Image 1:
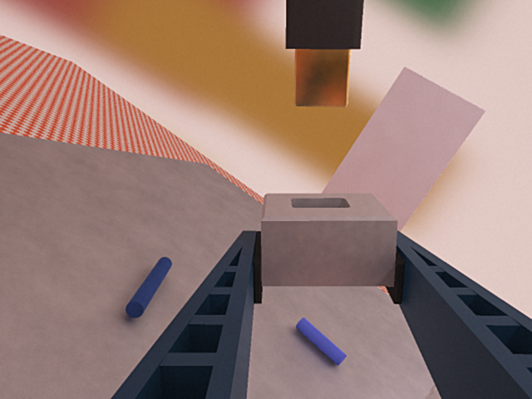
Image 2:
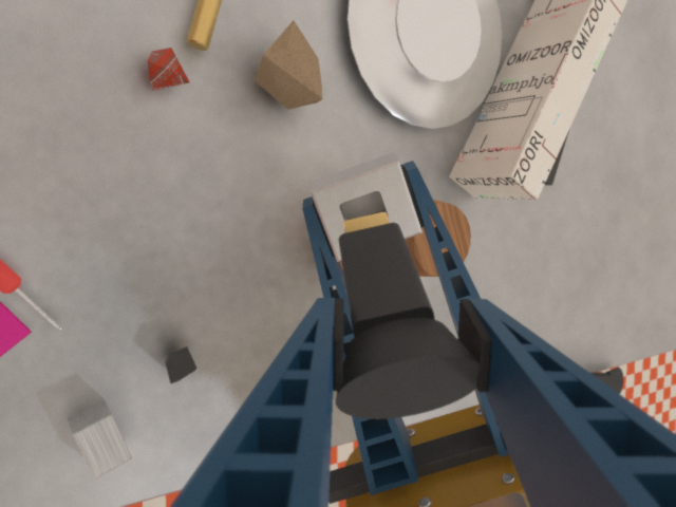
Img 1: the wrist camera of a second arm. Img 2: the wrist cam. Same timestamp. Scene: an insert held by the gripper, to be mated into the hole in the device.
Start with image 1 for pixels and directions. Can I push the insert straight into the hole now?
Not yet. Tilt the insert's rear end 8° to the far side, pivoting on its leading end. Roll it 7° counterclockwise, as seen from its rear end. Move the insert 1.5 mm to the near side. Then guide it straight in.

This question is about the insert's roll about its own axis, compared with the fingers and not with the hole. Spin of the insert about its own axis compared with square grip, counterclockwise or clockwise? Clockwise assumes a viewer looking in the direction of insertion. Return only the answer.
Counterclockwise
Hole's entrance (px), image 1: (319, 202)
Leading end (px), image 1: (321, 104)
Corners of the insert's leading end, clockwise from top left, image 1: (298, 100), (345, 101), (346, 107), (294, 106)
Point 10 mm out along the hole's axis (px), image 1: (320, 163)
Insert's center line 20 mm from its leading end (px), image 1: (324, 14)
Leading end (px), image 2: (367, 229)
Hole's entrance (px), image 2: (364, 211)
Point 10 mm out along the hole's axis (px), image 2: (365, 220)
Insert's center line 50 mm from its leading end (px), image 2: (393, 328)
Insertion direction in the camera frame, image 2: [-0.01, -0.34, 0.94]
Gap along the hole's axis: 24.2 mm
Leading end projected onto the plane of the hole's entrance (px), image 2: (362, 207)
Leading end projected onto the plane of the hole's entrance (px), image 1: (319, 201)
